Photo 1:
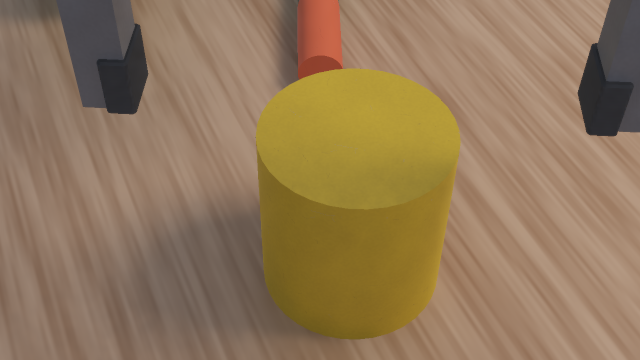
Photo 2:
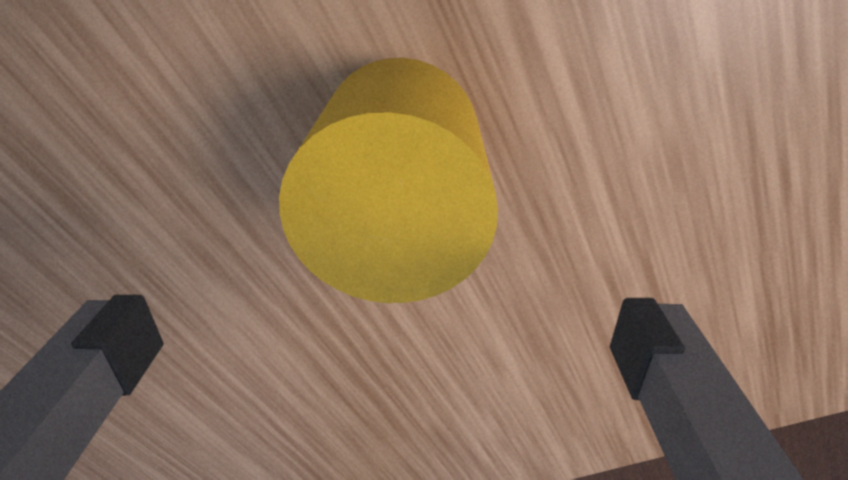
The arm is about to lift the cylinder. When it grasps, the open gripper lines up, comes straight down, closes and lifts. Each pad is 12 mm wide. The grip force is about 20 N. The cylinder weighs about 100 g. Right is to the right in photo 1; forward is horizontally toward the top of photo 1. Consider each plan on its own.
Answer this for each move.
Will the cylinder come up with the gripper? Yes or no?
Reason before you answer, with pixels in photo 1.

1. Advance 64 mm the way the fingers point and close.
Open fingertips: (174, 267) and (528, 286)
Their height above the table: 12 mm
Way in: clear.
The fingers overlap it by 43 mm from their tips.
Width at the pads: 49 mm
Once gripped, the pads press on it about 15° from head-on.
Weight: about 100 g
Center of mass: (353, 204), 13 mm horizontally from the middle of where it's gripped
The pads can hold that.
Answer: Yes

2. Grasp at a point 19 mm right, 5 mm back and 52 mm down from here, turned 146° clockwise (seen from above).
Open fingertips: (257, 341) and (565, 194)
Their height above the table: 24 mm
Way in: clear.
The fingers overlap it by 31 mm from their tips.
They meet a corner or a slope.
That's too steep for friction to hold.
Answer: No
